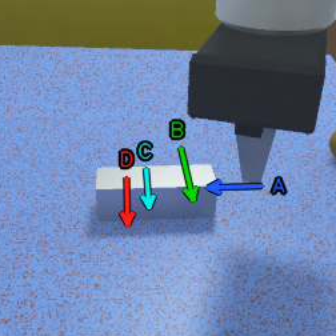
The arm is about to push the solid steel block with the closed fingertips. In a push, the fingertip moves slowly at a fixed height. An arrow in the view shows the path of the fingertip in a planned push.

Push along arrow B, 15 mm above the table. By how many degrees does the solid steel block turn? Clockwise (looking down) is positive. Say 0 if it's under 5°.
43
